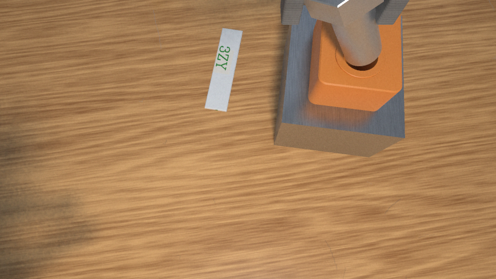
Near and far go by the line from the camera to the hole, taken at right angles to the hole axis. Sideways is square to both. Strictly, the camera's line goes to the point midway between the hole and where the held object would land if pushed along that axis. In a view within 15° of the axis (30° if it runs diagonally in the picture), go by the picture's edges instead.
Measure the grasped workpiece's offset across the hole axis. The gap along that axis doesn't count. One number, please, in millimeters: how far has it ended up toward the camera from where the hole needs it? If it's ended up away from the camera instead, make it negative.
+5 mm
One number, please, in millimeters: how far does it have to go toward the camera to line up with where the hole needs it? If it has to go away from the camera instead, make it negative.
-5 mm
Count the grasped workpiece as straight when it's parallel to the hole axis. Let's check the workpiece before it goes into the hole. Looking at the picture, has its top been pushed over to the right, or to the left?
Left
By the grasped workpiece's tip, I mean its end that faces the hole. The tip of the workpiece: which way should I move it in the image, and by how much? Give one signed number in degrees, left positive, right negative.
24°
